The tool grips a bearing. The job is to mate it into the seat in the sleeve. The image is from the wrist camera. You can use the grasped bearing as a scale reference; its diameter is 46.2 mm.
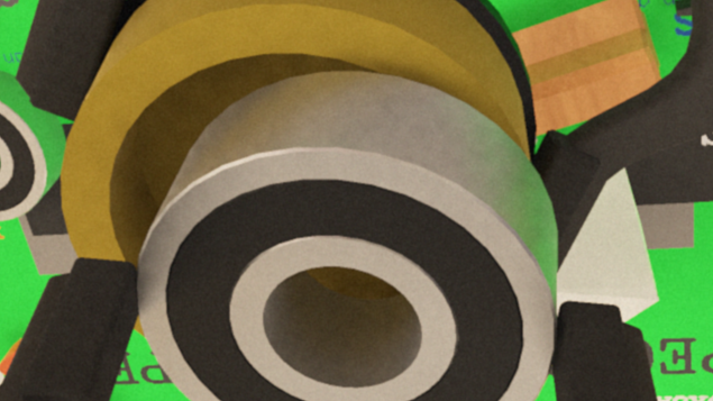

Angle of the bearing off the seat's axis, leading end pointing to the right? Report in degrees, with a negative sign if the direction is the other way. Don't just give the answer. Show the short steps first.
Leading end at (363, 243)
10 mm back along its center line: (350, 296)
If it were straight, that would be at (358, 296)
The difference has a component of 8.8 px to the left
At about 8.87 px/mm, that's 8.8 / 8.87 = 1.0 mm
Its tail end leans asin(1.0 / 10) = 6° that way, so its leading end points to the right
So: 6
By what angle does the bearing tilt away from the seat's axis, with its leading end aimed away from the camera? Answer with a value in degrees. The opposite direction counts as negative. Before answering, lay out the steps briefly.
If it were straight, the bearing would be seen about 37° from end-on
It's seen about 38° from end-on
Its tail end leans 38 - 37 = 1° further from the camera, so its leading end points nearer to the camera
So: -1
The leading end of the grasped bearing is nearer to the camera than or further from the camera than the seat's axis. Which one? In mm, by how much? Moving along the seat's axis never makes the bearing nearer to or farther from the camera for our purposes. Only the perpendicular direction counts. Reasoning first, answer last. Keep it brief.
Leading end at (363, 243), seat at (298, 224)
Gap along the axis ≈ 3.8 mm
Pushed straight in, it lands at (364, 224)
Its miss has a component of 7.2 px nearer to the camera
Scale that way ≈ 6.56 px/mm
Offset = 7.2 / 6.56 = 1.1 mm
So: nearer, 1.1 mm
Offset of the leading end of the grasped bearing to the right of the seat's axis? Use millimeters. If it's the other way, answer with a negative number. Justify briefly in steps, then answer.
Leading end at (363, 243), seat at (298, 224)
Gap along the axis ≈ 3.8 mm
Pushed straight in, it lands at (364, 224)
Its miss has a component of 65.3 px to the right
Scale that way ≈ 8.14 px/mm
Offset = 65.3 / 8.14 = 8.0 mm
So: 8.0
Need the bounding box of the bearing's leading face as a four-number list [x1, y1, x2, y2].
[176, 71, 557, 381]
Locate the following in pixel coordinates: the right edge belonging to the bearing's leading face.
(552, 277)
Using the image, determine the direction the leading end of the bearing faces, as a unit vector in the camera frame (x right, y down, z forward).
[0.13, -0.61, 0.79]
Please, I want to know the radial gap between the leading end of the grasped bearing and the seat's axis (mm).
8.1 mm
